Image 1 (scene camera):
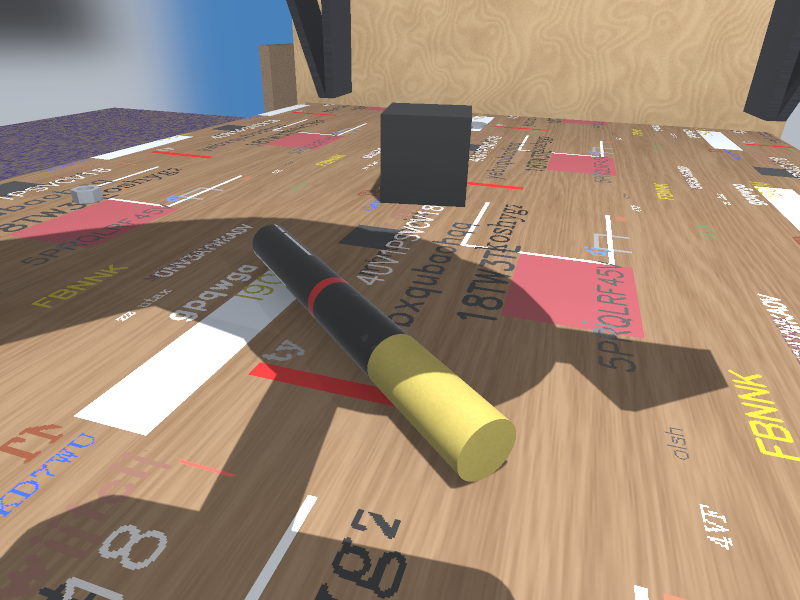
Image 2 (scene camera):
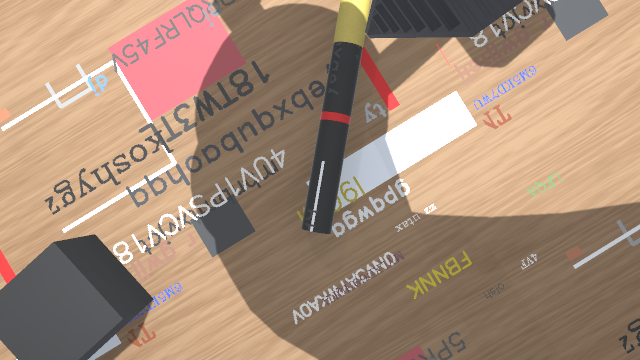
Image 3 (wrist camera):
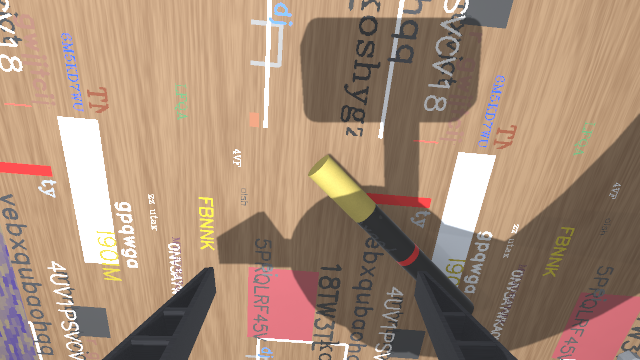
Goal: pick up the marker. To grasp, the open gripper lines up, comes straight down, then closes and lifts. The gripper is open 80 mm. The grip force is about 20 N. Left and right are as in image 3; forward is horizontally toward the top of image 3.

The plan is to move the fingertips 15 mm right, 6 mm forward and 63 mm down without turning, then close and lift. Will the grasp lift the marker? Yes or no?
No
